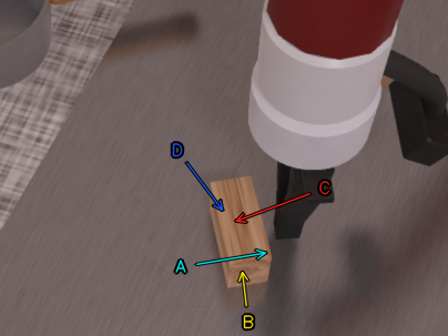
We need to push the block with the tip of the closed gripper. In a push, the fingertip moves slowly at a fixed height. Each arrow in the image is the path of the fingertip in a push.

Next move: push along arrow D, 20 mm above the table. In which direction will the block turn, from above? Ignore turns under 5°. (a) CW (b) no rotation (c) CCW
b
